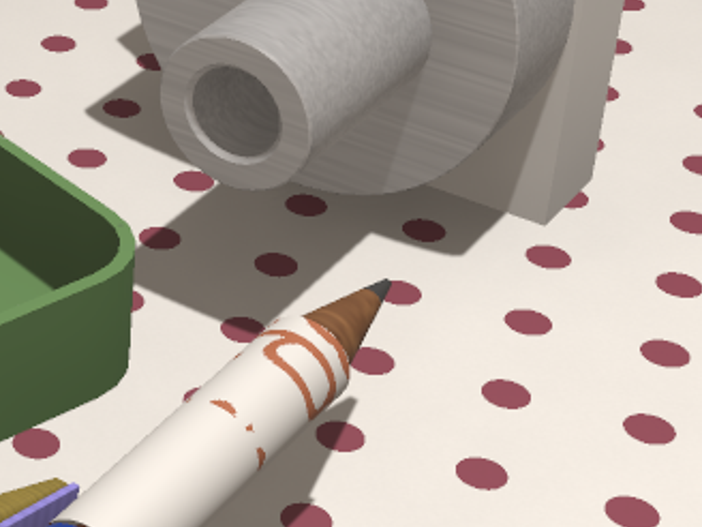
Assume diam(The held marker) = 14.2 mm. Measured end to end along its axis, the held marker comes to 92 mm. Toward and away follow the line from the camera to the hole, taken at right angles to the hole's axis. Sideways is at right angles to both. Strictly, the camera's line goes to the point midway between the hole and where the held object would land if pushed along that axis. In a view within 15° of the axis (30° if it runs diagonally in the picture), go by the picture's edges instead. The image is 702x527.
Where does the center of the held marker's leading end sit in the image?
(387, 282)
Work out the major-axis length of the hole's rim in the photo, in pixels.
100 px
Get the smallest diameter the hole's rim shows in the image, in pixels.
76 px
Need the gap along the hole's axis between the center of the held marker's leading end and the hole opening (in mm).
4.3 mm
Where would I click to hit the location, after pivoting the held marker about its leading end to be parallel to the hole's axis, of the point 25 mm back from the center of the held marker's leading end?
(307, 357)
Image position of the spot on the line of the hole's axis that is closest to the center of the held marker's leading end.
(218, 124)
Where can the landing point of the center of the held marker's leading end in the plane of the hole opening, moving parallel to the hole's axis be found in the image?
(400, 270)
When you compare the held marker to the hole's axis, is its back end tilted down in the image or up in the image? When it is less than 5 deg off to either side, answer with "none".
none
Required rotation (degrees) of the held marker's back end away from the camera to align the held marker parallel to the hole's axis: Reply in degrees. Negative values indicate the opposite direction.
0.0
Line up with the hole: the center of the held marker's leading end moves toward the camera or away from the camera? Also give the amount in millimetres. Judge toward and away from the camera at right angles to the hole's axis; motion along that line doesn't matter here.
away, 3.8 mm
